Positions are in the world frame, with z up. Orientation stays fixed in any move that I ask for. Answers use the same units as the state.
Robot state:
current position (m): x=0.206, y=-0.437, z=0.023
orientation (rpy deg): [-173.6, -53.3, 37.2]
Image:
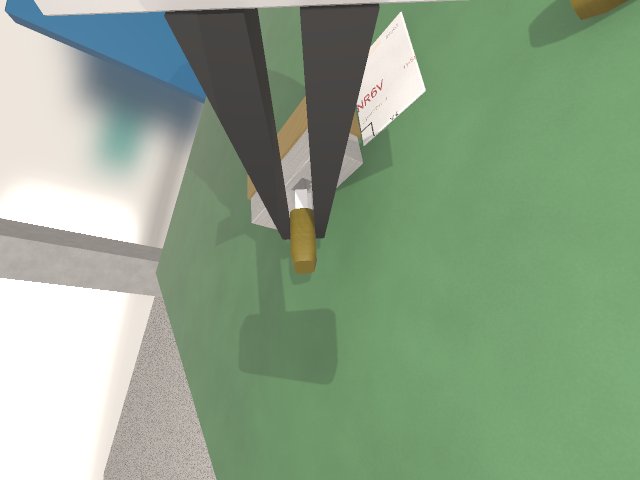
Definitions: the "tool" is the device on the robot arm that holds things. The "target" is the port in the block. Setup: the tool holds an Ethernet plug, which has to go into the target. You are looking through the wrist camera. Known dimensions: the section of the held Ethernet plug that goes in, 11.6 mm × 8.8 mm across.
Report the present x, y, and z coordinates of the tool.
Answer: x=0.206, y=-0.437, z=0.023
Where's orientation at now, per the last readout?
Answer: [-173.6, -53.3, 37.2]
